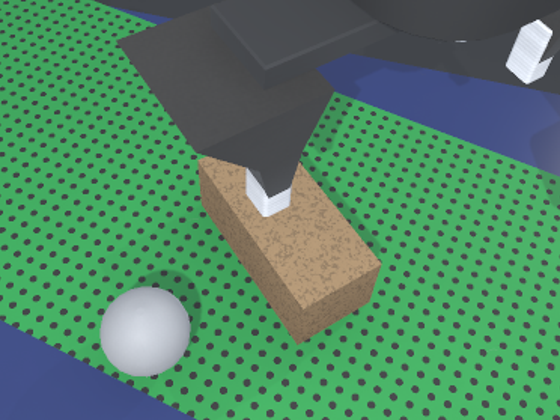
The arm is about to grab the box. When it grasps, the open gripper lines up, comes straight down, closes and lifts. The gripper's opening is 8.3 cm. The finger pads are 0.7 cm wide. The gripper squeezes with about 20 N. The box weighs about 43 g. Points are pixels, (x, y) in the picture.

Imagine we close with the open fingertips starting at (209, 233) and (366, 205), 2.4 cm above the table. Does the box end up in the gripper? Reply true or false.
true
